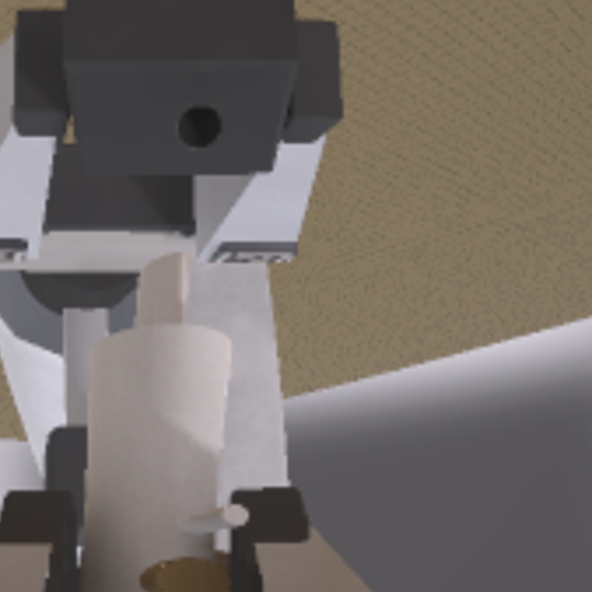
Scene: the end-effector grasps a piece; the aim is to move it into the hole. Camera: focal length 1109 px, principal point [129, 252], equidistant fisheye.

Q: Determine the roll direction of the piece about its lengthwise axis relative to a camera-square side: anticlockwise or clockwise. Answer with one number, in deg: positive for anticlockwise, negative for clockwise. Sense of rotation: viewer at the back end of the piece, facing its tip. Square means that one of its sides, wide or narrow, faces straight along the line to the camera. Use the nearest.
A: -25
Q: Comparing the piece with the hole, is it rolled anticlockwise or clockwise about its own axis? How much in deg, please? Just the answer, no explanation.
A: Clockwise, 25 deg
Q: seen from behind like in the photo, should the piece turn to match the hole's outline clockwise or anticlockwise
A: anticlockwise
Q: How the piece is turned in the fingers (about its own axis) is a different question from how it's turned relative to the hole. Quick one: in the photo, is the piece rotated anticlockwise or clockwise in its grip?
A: It's rotated clockwise in its grip.
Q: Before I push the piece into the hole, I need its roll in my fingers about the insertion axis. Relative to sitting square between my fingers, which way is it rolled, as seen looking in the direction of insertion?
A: Clockwise
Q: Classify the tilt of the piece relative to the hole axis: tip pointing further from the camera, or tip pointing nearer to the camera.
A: Further
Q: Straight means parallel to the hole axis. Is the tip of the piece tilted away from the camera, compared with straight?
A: Yes
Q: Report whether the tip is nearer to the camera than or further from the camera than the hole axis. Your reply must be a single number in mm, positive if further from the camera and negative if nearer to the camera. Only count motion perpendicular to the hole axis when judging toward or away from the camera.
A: -8.0
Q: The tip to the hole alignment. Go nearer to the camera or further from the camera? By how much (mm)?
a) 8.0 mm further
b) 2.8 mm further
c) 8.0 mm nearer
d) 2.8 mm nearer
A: a
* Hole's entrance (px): [199, 128]
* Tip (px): [163, 266]
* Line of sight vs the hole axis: 64 deg
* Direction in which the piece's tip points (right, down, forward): [0.06, -0.92, 0.38]
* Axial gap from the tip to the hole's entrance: 23.7 mm
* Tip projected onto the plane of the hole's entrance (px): [160, 104]
